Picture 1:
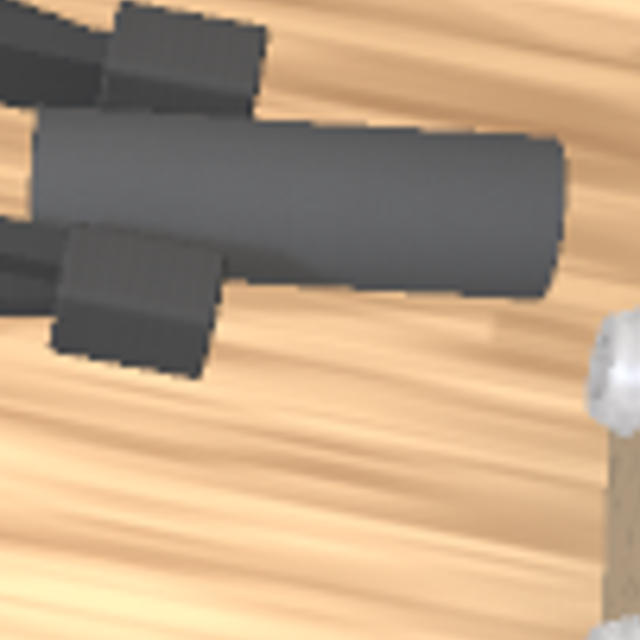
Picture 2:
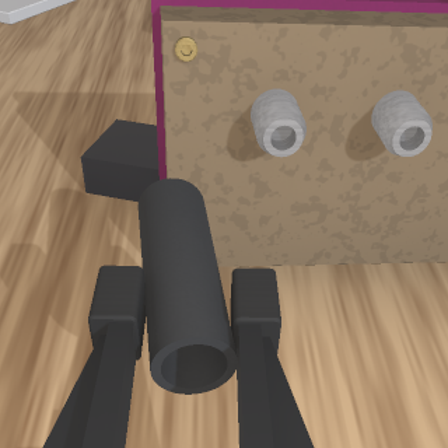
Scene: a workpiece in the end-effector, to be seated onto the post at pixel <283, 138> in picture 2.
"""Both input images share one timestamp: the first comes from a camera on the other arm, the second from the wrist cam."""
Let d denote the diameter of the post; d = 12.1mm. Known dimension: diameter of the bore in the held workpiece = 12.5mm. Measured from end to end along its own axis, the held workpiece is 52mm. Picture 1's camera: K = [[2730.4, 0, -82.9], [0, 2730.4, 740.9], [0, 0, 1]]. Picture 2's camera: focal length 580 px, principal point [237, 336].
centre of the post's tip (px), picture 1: [601, 366]
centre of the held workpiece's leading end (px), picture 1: [549, 219]
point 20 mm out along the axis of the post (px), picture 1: [383, 337]
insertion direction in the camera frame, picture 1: [0.99, 0.13, 0.00]
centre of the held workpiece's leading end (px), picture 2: [171, 206]
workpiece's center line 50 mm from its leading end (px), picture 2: [193, 358]
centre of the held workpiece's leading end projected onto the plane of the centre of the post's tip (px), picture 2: [171, 204]
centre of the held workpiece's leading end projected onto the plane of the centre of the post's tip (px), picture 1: [560, 220]

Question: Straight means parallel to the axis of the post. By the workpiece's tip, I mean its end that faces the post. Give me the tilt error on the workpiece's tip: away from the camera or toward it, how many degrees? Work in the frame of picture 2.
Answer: Toward the camera, 3°

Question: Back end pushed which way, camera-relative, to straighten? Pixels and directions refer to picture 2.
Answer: Toward the camera.

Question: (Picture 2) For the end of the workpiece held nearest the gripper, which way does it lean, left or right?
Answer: right

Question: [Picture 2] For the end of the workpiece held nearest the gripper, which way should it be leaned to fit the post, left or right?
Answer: left

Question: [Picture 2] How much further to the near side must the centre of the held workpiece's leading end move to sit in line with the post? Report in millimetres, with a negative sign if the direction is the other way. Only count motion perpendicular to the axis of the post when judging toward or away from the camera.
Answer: 11.7

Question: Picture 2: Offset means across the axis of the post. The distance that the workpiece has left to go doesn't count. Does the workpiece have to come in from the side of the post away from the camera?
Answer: Yes

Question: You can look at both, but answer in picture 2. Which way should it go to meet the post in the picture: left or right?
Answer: Right

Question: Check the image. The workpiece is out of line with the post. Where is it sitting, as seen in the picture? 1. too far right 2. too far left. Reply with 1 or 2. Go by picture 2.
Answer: 2

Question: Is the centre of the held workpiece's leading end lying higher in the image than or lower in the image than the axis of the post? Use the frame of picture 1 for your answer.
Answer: higher
